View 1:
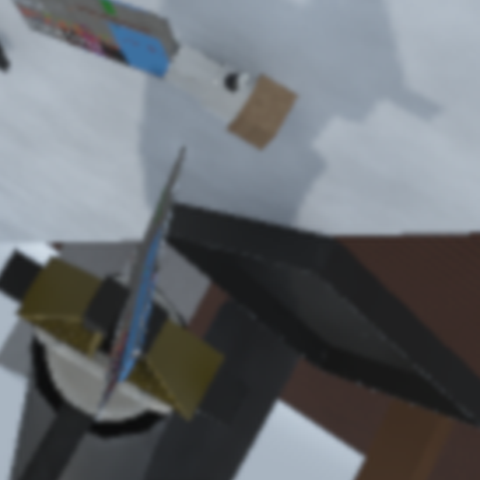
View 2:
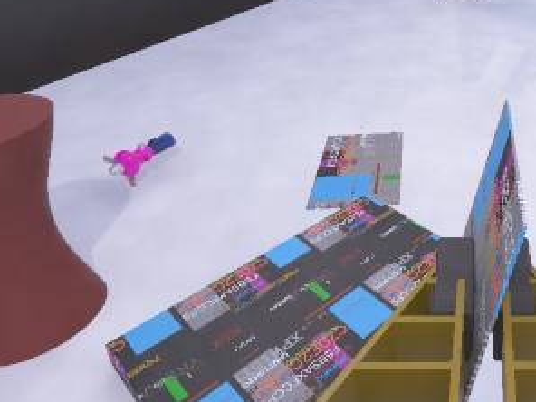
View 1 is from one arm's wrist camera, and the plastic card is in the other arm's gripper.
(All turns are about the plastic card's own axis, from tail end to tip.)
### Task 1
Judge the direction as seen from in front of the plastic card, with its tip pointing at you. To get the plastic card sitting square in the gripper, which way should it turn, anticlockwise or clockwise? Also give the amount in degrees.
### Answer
Clockwise, 16 degrees

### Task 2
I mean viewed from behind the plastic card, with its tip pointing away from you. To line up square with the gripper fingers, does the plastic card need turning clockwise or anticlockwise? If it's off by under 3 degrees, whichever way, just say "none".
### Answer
Anticlockwise

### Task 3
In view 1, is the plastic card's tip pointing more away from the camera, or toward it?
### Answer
Toward
